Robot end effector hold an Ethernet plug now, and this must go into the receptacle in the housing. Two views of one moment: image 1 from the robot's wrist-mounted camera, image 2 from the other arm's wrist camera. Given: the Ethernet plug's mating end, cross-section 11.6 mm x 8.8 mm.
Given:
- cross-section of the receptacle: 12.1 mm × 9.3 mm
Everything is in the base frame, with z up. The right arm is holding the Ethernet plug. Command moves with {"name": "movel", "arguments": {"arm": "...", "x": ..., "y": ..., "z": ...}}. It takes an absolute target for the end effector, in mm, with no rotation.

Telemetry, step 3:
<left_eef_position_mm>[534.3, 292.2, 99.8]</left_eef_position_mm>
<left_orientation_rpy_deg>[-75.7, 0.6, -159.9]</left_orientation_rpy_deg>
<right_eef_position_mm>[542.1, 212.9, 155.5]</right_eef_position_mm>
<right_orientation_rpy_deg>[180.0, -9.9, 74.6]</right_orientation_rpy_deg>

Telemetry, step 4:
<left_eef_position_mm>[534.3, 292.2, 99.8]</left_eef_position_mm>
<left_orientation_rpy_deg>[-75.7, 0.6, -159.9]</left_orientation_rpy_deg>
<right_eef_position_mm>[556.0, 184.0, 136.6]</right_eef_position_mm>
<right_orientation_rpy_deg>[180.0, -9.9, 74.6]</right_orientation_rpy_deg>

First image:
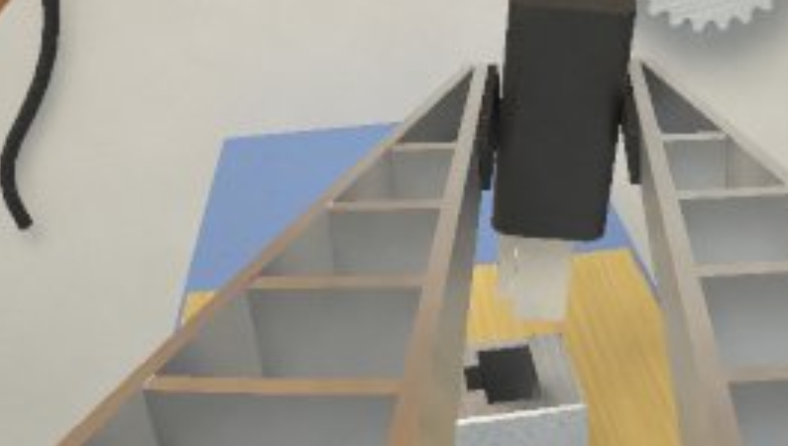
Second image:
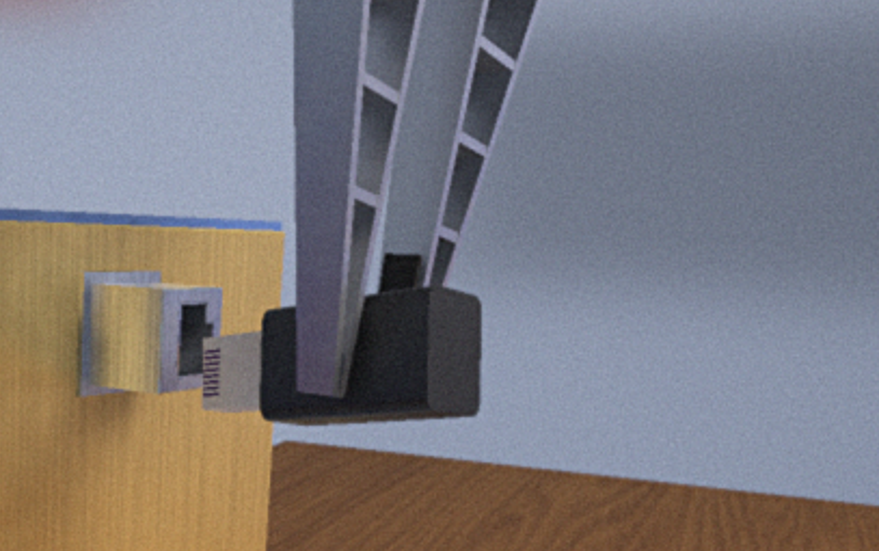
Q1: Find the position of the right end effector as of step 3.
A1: [542.1, 212.9, 155.5]
